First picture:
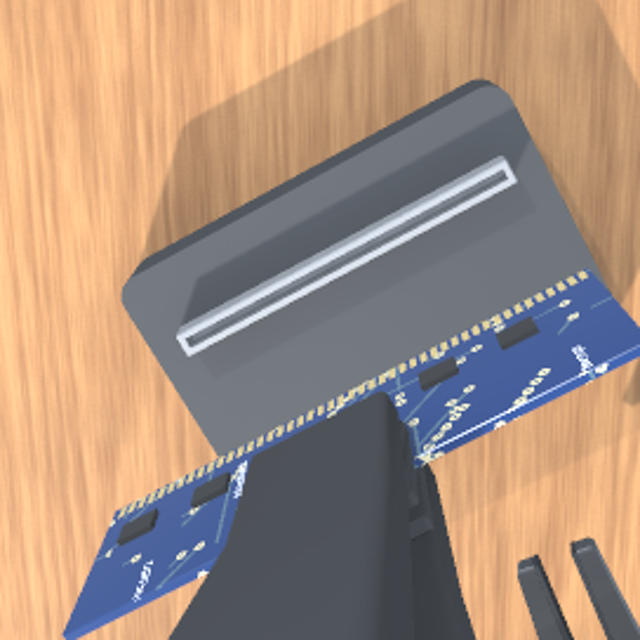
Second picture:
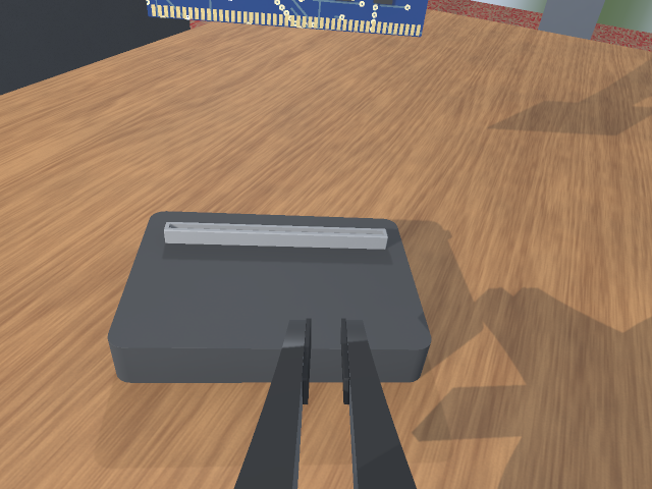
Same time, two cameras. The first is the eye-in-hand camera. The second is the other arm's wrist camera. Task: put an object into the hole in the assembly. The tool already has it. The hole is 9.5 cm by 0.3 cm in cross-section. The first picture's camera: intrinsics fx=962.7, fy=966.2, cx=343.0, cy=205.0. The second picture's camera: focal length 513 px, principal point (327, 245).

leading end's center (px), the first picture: (347, 396)
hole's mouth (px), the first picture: (343, 260)
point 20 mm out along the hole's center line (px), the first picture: (343, 283)
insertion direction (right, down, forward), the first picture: [0.00, -0.22, 0.98]
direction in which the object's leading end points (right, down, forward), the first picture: [0.00, -0.22, 0.98]
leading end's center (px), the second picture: (288, 26)
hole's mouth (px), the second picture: (278, 229)
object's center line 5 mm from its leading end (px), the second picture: (289, 11)
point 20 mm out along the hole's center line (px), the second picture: (280, 190)
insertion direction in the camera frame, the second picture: [-0.09, 0.79, 0.60]
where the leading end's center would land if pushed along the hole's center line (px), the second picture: (280, 229)
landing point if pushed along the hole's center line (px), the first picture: (345, 259)
